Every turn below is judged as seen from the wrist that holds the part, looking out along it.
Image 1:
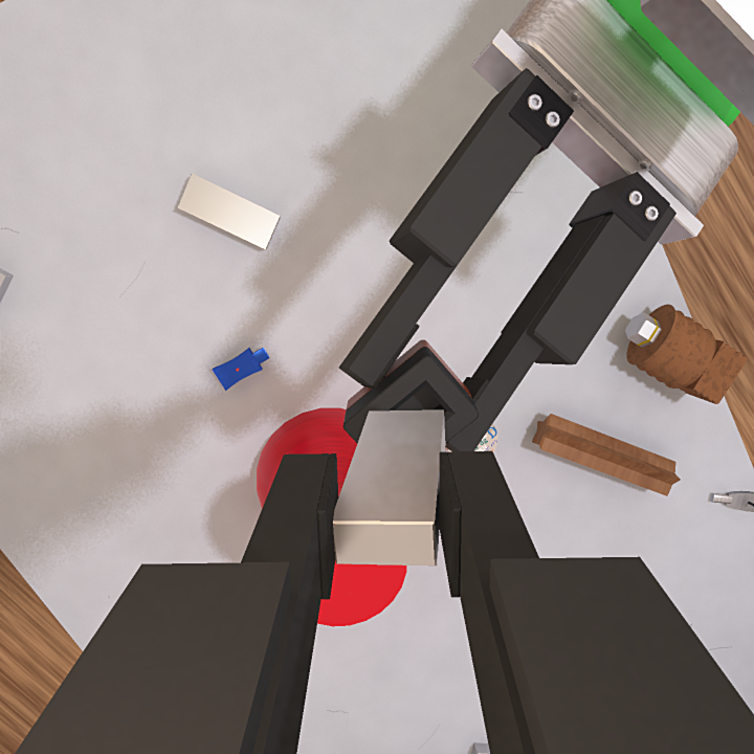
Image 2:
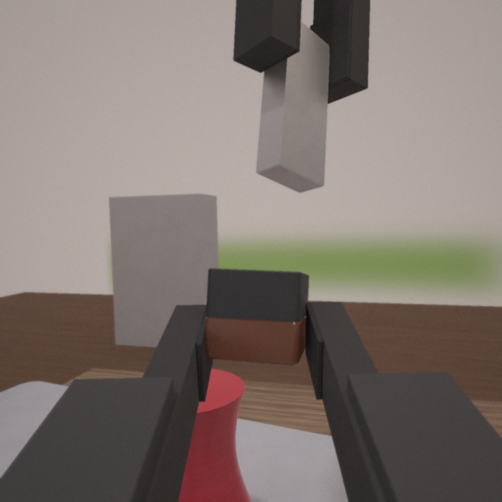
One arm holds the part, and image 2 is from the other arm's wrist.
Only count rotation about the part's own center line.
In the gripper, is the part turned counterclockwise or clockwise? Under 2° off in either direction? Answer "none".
counterclockwise
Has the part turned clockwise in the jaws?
no
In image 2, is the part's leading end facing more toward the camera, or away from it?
toward
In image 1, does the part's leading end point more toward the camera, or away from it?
away
